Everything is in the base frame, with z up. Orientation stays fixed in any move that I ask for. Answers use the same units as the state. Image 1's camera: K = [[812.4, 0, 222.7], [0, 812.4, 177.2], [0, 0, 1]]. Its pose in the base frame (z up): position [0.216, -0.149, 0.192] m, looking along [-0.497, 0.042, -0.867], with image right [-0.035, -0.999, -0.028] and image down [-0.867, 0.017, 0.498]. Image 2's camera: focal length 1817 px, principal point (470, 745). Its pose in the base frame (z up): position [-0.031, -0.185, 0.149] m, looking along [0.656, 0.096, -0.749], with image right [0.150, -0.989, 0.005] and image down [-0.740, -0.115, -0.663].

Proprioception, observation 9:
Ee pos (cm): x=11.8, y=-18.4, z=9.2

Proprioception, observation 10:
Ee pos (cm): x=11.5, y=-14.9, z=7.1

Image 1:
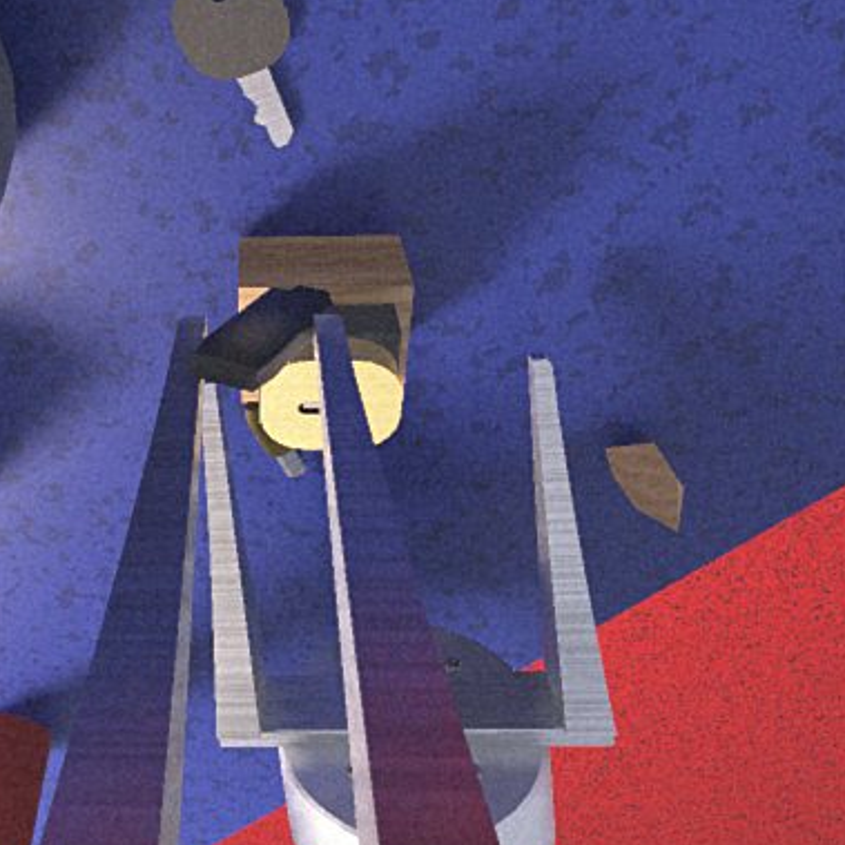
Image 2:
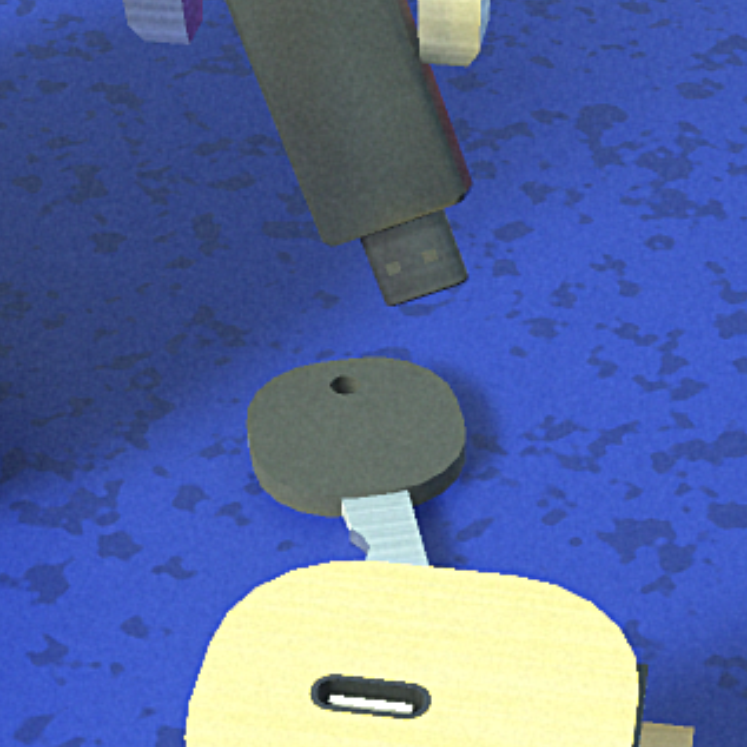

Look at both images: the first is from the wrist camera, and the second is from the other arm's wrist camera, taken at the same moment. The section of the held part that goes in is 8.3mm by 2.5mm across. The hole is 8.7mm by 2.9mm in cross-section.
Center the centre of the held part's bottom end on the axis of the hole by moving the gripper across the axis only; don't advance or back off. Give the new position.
x=7.2, y=-15.1, z=7.1
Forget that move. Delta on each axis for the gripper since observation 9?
x=-0.3, y=3.5, z=-2.1
